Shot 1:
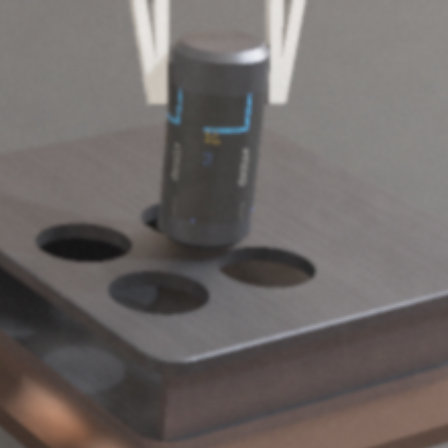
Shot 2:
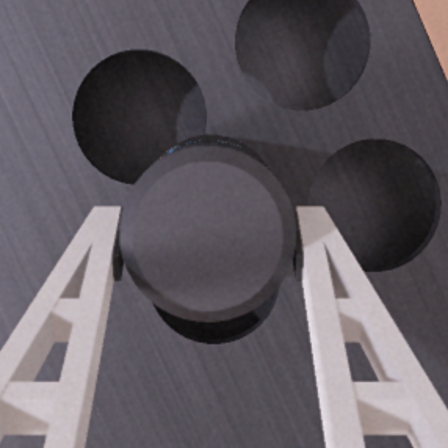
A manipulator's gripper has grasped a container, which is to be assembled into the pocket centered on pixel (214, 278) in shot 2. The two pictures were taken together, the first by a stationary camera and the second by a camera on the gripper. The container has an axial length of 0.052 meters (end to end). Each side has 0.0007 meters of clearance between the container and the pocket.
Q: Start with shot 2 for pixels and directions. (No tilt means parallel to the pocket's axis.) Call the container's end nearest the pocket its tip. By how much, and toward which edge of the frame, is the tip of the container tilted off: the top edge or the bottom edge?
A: 1.6° toward the top edge

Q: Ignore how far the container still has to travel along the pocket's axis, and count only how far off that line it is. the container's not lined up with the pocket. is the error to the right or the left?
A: to the left

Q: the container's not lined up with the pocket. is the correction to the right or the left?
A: to the right

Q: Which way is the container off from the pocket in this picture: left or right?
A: left

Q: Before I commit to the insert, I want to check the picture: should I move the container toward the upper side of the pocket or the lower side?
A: Move it toward the lower side in the picture.

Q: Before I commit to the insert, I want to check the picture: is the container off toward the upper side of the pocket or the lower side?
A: It's off toward the upper side in the picture.

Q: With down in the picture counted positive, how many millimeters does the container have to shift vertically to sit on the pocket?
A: 15.8 mm
